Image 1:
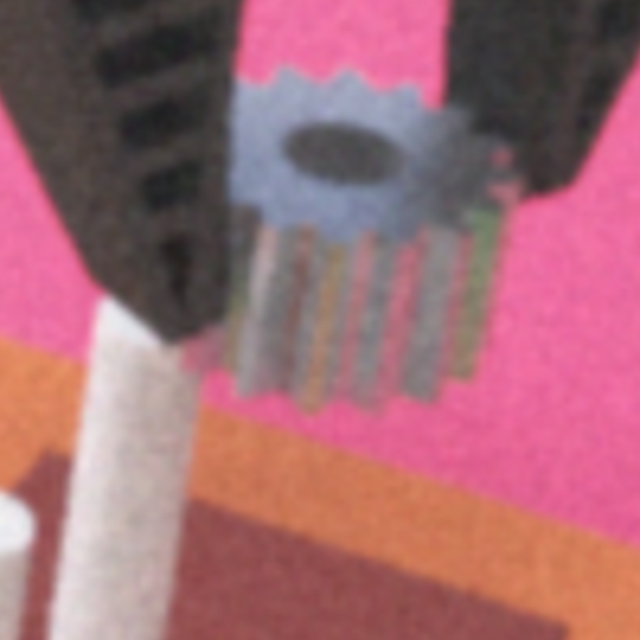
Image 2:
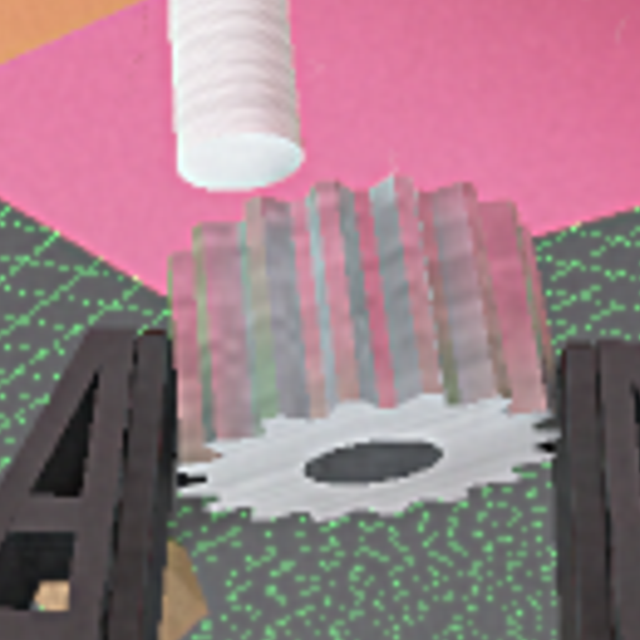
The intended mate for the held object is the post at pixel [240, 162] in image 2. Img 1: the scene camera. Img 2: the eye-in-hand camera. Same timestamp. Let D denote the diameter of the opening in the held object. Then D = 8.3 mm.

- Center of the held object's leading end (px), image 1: (315, 323)

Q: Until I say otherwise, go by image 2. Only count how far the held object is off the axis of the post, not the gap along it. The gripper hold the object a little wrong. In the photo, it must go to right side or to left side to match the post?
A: Left side
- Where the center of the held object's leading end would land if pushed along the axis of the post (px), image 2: (343, 213)
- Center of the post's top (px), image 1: (156, 316)
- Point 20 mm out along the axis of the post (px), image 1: (197, 49)
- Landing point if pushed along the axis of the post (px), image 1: (308, 361)
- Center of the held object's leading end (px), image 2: (348, 256)

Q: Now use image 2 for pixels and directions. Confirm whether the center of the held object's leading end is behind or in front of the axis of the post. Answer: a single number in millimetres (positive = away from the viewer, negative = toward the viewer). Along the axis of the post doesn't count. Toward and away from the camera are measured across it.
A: 8.8

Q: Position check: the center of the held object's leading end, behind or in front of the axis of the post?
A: Behind

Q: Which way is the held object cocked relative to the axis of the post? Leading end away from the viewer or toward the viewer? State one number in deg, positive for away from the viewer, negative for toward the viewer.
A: 0.0
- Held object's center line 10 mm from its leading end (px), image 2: (367, 415)
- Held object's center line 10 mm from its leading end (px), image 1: (337, 190)
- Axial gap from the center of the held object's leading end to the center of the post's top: 2.9 mm
